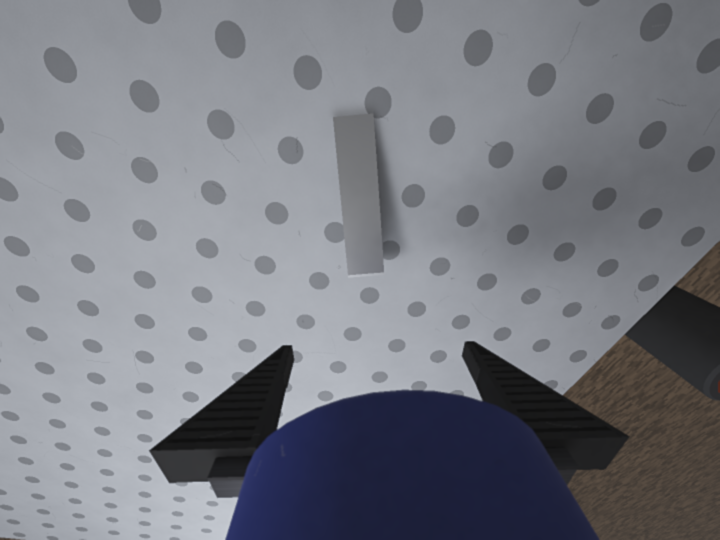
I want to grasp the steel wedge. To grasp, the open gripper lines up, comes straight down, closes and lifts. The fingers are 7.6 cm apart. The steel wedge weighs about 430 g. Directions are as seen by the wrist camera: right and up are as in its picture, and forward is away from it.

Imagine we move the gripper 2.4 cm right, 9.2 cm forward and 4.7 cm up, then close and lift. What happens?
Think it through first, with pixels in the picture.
Open fingertips: (353, 256) and (449, 255)
Their height above the table: 2.1 cm
Way in: a finger hits the steel wedge at (353, 267).
Answer: A finger hits the steel wedge on the way in.

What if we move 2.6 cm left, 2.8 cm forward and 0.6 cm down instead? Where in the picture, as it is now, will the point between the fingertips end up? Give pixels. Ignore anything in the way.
(327, 347)

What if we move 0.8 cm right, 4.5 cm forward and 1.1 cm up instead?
(386, 311)

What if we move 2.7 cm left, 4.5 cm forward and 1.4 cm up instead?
(329, 306)

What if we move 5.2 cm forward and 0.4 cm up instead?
(373, 320)

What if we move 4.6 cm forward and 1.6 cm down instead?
(373, 354)

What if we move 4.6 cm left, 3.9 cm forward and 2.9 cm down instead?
(296, 380)

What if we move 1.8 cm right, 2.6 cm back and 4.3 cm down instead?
(434, 492)

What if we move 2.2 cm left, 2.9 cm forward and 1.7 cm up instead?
(335, 304)
